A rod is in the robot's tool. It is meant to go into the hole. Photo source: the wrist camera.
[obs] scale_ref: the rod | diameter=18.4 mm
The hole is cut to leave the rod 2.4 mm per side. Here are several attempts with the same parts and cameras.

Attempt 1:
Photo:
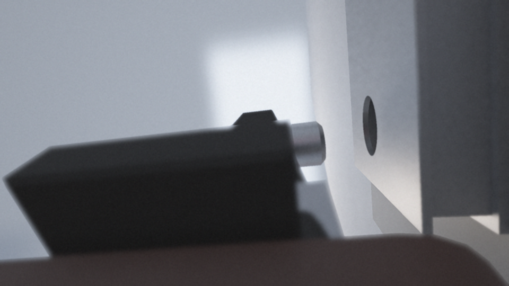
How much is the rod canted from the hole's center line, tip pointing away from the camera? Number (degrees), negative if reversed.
+4
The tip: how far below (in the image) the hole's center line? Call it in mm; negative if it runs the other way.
+5
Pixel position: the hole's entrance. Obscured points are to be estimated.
[369, 125]
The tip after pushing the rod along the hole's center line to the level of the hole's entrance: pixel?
[367, 139]

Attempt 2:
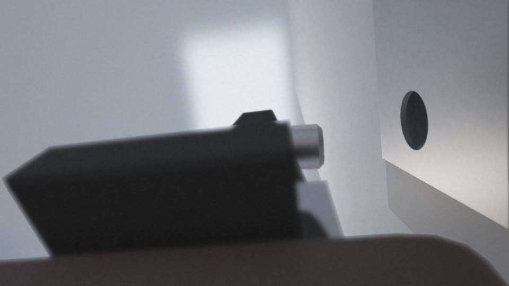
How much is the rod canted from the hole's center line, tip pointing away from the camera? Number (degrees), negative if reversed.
-4
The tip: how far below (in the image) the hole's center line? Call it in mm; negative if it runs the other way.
+6
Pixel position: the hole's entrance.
[412, 120]
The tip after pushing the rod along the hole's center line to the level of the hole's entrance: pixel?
[412, 136]

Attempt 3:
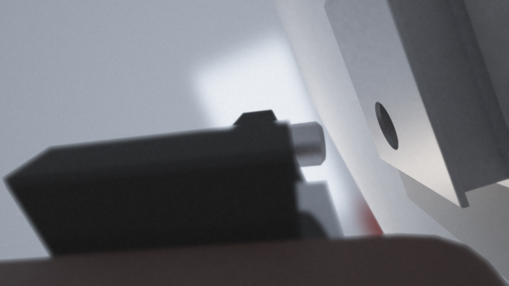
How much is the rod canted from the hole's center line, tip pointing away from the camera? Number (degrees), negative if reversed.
+6
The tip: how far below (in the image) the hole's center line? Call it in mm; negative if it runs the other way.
-2
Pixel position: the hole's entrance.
[386, 125]
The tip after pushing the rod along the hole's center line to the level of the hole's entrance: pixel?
[393, 116]

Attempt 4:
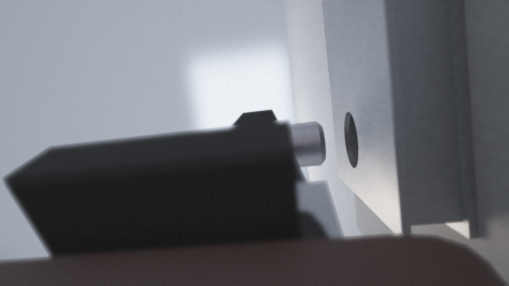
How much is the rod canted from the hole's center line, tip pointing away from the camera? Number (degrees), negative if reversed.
0
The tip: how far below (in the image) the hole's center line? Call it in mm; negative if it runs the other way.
0
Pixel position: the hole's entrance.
[350, 140]
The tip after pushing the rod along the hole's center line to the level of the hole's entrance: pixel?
[350, 140]

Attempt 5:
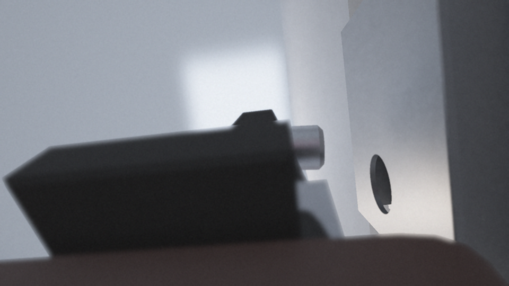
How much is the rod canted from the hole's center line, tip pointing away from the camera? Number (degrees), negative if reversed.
-3
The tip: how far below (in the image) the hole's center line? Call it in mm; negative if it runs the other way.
-17
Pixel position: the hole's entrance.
[379, 183]
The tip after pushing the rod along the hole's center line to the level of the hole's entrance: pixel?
[371, 141]

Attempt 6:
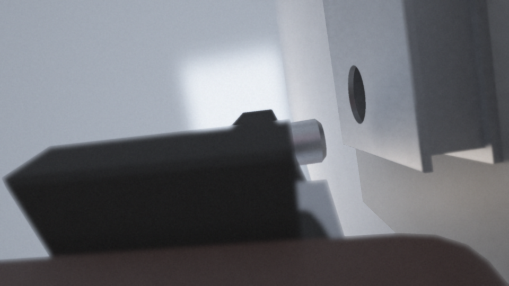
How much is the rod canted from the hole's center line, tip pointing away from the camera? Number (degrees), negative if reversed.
0
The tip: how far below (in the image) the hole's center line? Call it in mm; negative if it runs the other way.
+16
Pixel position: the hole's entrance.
[356, 95]
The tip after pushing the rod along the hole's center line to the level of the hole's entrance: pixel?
[359, 134]

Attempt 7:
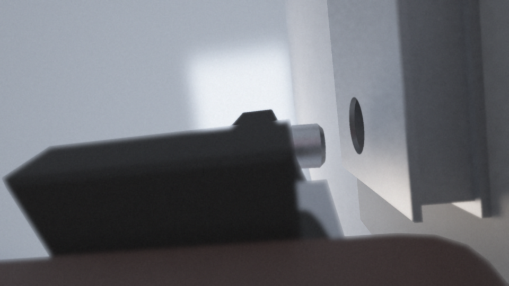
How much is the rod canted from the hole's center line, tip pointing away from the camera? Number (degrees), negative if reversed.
+1
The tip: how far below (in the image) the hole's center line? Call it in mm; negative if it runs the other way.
+6
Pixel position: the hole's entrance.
[356, 125]
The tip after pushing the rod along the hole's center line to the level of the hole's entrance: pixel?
[356, 141]

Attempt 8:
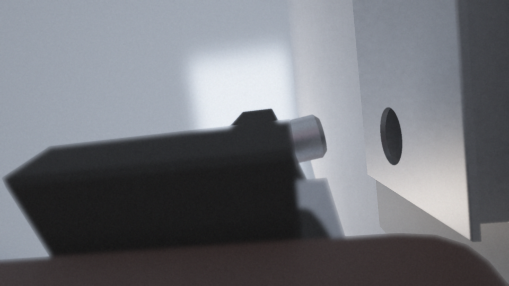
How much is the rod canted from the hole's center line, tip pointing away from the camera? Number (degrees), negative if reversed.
0
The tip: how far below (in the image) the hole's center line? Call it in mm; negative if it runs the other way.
-3
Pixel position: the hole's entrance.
[390, 136]
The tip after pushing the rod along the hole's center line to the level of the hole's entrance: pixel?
[387, 127]
